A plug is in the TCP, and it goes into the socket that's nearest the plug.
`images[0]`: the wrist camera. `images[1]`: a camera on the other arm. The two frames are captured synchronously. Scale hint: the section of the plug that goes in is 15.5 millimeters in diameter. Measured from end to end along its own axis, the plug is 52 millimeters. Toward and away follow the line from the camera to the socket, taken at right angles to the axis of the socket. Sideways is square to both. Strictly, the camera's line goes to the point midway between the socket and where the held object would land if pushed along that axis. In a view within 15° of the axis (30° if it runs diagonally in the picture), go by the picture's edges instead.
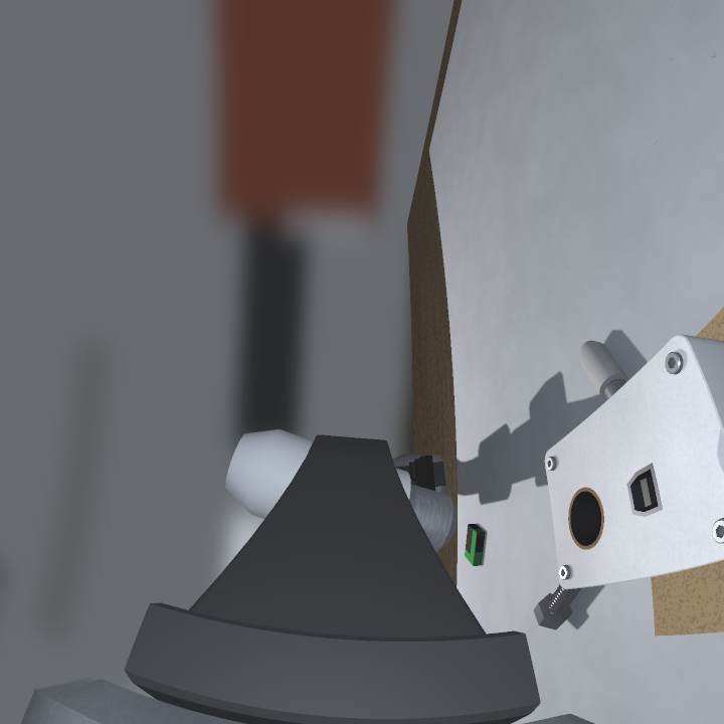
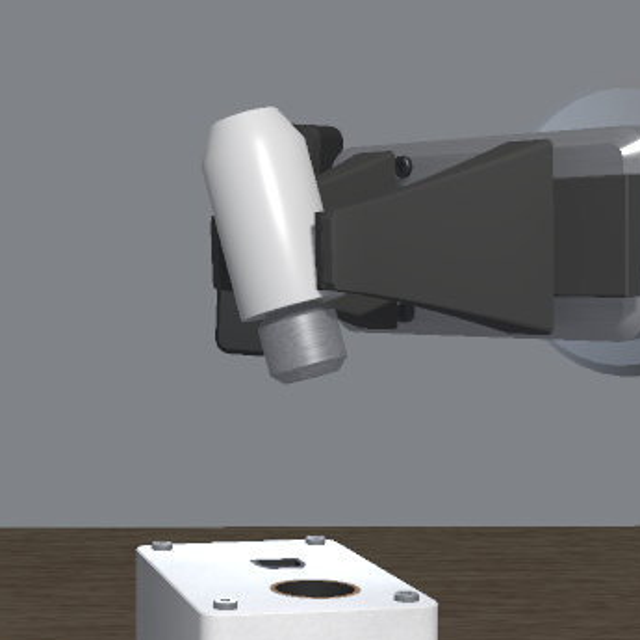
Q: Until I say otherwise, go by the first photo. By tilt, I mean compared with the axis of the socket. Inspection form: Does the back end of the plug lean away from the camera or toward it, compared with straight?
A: The back end leans 8° toward the camera.

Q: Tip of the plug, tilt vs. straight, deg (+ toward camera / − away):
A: -8°

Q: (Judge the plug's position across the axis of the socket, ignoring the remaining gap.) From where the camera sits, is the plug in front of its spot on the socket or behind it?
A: in front

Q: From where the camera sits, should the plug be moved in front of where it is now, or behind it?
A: behind

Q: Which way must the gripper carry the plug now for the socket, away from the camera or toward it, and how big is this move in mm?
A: Away from the camera, 1.2 mm.

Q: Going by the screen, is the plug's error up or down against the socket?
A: The error is up on the screen.

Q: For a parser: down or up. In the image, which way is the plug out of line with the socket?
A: up

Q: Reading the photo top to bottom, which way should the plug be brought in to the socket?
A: Toward the bottom

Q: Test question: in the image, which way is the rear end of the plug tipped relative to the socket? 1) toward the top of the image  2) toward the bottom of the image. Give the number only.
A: 1

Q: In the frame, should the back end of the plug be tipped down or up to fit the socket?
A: down
